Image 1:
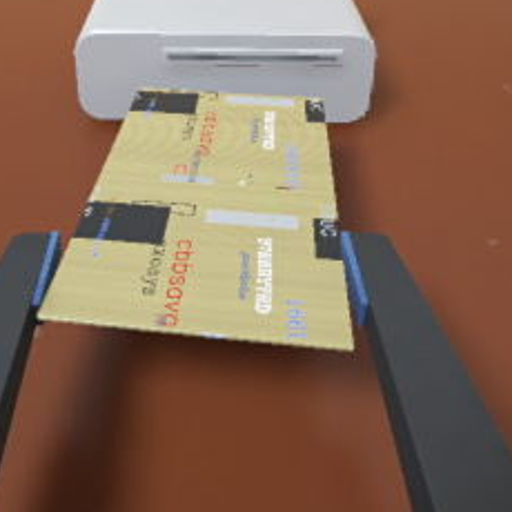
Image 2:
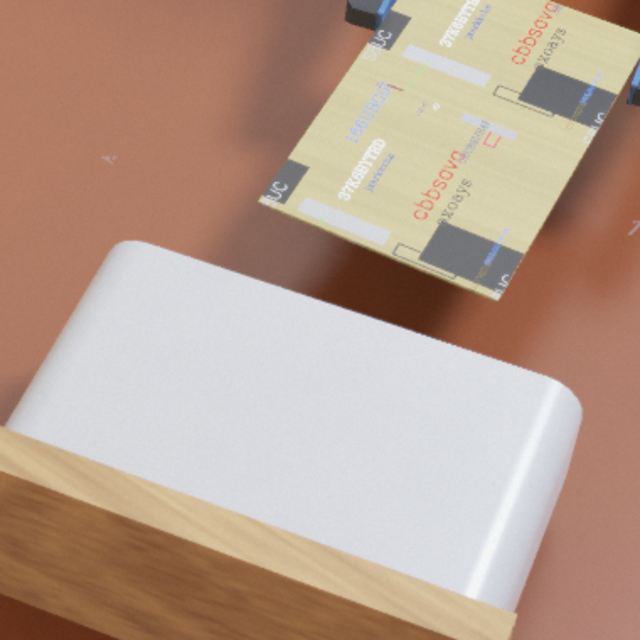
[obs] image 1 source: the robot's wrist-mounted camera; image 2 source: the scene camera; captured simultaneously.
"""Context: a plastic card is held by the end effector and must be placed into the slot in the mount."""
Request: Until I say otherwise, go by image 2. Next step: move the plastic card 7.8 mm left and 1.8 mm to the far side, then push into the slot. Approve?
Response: No. Swing the plastic card's tail end 5° left and 4° to the far side, pivoting on its tip. Then make that move, and slide it straight in.

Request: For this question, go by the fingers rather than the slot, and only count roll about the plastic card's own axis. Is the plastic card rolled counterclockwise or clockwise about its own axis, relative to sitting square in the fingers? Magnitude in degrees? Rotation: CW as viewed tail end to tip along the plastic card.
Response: 0°

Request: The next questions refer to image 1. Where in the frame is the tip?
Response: x=229, y=94

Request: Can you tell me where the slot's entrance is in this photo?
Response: x=252, y=58

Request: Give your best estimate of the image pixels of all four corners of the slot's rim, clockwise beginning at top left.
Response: x=169, y=54, x=336, y=56, x=335, y=61, x=169, y=59

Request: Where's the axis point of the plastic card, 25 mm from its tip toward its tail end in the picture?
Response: x=222, y=139

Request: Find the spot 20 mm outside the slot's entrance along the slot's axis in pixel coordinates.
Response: x=256, y=89

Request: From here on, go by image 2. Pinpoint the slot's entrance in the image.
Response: x=299, y=316

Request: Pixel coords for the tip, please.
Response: x=375, y=251

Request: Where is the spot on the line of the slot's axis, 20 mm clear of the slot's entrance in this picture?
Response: x=333, y=249

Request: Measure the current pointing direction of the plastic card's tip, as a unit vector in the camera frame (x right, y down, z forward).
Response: [-0.50, 0.66, -0.56]

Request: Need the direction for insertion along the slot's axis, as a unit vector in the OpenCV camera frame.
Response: [-0.41, 0.66, -0.63]

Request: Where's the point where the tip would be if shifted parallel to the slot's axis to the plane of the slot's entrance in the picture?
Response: x=337, y=328

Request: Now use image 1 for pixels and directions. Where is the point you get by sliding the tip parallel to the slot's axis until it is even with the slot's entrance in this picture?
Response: x=227, y=57
